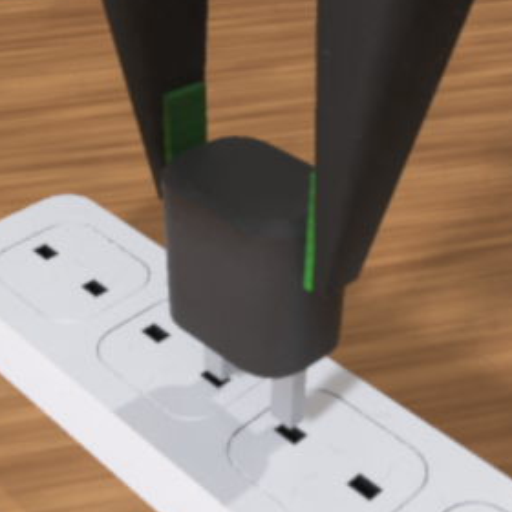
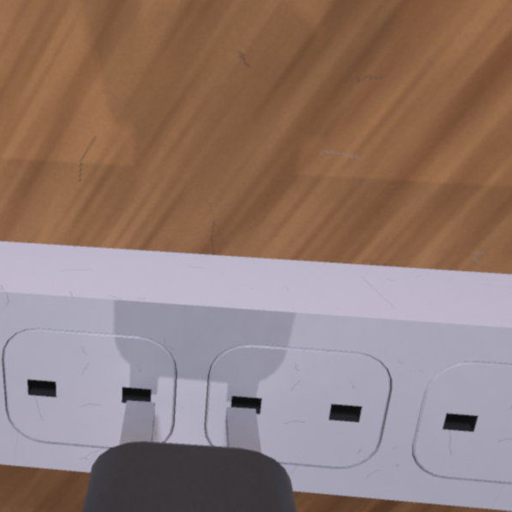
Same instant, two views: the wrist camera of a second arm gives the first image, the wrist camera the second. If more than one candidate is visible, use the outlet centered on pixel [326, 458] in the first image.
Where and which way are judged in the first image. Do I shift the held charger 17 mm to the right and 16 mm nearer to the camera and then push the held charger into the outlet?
No. Swing the held charger's back end 4 deg nearer to the camera, pivoting on its tip. Then make that move, and push it straight in.
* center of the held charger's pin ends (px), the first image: [252, 395]
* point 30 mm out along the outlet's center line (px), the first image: [333, 357]
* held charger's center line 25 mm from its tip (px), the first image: [254, 305]
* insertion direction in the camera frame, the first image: [0.00, 0.68, 0.73]
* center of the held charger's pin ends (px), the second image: [190, 409]
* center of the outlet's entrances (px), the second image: [88, 392]
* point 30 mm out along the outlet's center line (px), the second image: [51, 510]
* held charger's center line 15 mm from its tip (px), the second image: [189, 469]
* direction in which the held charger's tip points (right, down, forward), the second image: [0.05, -0.37, 0.93]
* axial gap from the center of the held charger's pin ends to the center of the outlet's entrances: 3 mm
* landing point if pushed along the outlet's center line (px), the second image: [190, 400]
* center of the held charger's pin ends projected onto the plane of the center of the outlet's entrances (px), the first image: [252, 403]
